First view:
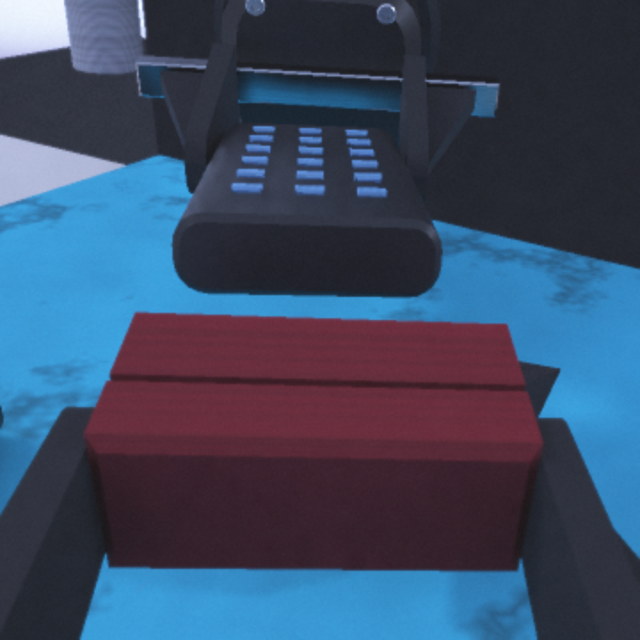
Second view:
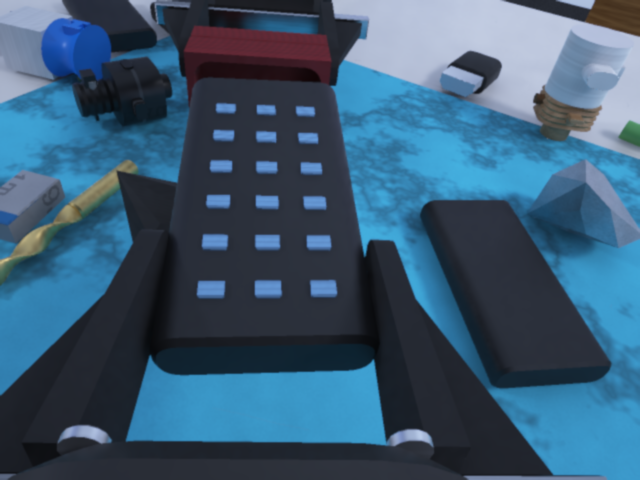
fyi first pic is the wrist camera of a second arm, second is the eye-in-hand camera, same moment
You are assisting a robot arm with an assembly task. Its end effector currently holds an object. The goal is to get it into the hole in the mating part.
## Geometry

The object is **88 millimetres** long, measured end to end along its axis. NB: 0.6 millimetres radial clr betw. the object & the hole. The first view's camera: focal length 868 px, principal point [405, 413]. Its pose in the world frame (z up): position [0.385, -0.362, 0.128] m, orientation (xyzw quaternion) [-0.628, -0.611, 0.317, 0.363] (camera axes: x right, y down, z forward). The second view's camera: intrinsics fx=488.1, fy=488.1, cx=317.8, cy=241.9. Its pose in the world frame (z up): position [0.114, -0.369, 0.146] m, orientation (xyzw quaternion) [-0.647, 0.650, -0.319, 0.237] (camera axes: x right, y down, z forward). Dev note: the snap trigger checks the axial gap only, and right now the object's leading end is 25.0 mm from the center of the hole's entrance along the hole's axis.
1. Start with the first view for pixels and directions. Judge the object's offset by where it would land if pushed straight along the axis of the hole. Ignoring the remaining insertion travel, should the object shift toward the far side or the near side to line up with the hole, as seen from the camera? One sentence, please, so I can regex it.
It should shift toward the far side.
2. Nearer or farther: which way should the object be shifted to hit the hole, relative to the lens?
Farther
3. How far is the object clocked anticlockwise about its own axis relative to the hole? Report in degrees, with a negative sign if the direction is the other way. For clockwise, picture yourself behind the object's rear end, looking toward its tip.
0
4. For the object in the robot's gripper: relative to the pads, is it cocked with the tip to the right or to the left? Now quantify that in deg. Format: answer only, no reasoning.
3 degrees right
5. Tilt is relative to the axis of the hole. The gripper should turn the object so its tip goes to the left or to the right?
So the tip goes to the left.
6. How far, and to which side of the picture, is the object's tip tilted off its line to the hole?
2° to the right
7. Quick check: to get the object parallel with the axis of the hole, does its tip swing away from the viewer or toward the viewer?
Away
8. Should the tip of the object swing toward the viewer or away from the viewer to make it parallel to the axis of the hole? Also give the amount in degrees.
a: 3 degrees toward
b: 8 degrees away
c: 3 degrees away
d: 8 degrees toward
b
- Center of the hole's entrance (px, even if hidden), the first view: [323, 380]
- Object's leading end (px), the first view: [309, 258]
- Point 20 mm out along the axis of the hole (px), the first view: [326, 312]
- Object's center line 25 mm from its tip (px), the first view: [309, 218]
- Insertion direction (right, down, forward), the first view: [0.05, 0.58, -0.82]
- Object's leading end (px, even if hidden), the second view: [265, 97]
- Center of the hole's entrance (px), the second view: [258, 85]
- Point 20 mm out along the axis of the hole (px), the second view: [256, 110]
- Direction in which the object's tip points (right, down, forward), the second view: [-0.08, -0.76, 0.65]
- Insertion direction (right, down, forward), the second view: [-0.05, -0.66, 0.75]
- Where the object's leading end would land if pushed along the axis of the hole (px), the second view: [267, 66]
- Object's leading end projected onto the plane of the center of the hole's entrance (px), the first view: [302, 337]
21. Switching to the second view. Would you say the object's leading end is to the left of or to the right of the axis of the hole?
Right
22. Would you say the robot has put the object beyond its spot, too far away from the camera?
No
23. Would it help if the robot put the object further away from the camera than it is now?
Yes
